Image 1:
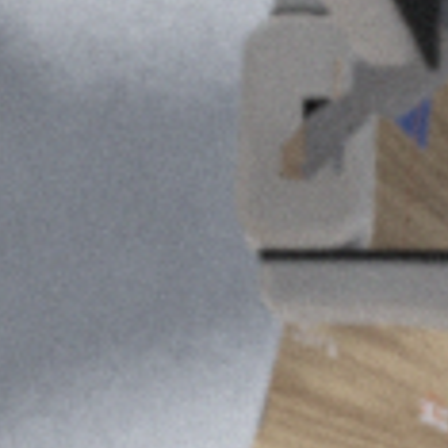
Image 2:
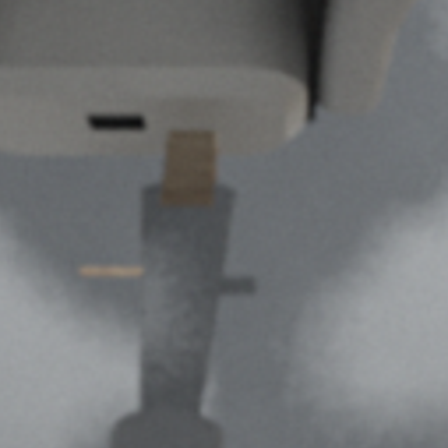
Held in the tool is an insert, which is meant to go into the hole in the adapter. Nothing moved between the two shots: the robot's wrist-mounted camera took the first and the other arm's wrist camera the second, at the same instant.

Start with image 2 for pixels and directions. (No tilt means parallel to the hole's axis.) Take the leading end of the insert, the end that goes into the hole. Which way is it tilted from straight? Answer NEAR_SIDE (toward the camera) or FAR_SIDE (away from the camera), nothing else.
FAR_SIDE
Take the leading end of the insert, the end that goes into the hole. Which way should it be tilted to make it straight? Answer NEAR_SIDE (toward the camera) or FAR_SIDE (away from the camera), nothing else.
NEAR_SIDE
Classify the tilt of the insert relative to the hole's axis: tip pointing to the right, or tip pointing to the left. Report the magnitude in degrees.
3° right
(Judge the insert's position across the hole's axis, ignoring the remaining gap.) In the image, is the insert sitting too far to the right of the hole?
Yes
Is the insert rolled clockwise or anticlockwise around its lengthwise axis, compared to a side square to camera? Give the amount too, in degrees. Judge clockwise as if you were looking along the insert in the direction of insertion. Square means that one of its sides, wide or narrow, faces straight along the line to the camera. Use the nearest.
Can't tell exactly from this view: somewhere between 5° clockwise and 29° anticlockwise. I'd look again from closer, or from another side.
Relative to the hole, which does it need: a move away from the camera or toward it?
toward
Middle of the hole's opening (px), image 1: (316, 115)
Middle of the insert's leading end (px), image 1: (292, 162)
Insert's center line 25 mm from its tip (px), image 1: (360, 104)
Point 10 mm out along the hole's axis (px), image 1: (313, 90)
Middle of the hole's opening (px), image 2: (116, 122)
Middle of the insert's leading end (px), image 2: (193, 141)
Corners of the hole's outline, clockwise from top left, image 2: (85, 114), (142, 114), (147, 130), (91, 130)
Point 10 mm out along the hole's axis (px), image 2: (112, 220)
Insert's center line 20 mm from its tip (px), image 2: (179, 303)
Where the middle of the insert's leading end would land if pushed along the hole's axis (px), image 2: (193, 133)
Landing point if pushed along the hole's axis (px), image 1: (292, 164)
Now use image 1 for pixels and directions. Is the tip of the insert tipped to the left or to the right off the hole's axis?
Left
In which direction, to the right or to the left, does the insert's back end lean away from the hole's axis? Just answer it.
Right
